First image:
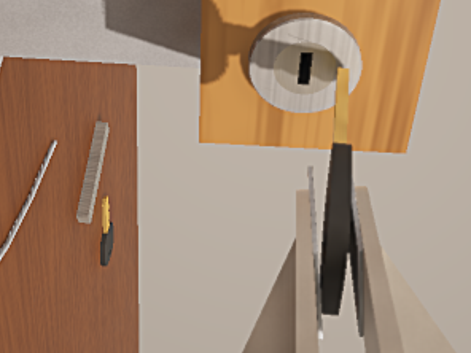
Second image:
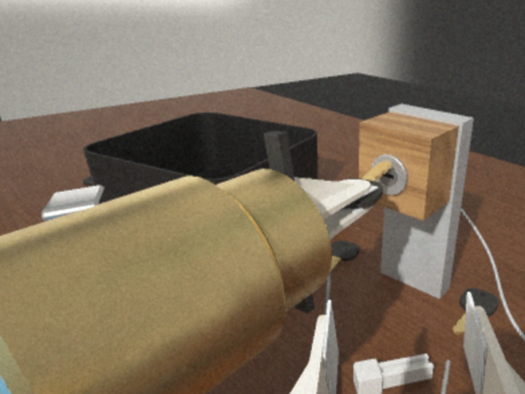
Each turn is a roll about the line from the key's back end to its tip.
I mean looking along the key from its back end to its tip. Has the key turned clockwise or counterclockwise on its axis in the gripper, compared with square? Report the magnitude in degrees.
5 deg clockwise
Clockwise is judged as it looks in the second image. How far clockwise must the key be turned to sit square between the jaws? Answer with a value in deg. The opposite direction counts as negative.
-5
